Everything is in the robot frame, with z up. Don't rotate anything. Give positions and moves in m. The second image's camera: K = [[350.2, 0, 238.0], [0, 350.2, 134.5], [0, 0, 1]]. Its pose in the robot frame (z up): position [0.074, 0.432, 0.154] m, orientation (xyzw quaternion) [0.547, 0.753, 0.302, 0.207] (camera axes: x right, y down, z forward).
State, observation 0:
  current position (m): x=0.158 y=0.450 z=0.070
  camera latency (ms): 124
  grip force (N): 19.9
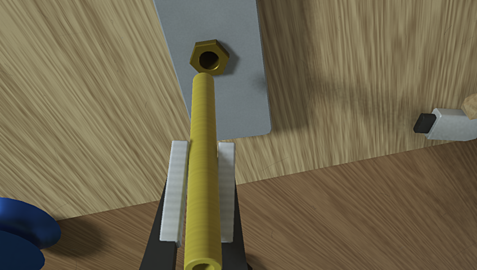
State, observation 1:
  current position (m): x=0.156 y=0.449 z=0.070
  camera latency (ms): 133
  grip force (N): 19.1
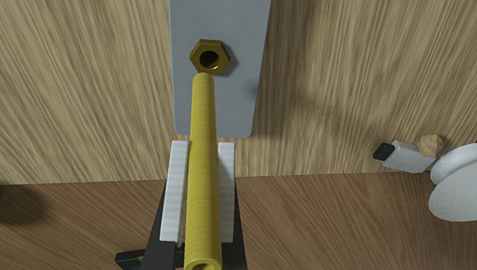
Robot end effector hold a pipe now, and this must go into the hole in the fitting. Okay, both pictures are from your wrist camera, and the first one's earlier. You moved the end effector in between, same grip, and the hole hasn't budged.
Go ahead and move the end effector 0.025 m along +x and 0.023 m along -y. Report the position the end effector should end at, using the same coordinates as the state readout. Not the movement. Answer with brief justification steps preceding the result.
Now at x=0.156 y=0.449 z=0.070
Move by x=0.025 y=-0.023 z=0.000
x: 0.156 + 0.025 = 0.181
y: 0.449 - 0.023 = 0.426
z: 0.070 + 0.000 = 0.070
Answer: x=0.181 y=0.426 z=0.070
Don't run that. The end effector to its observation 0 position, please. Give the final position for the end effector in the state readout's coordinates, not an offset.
x=0.158 y=0.450 z=0.070
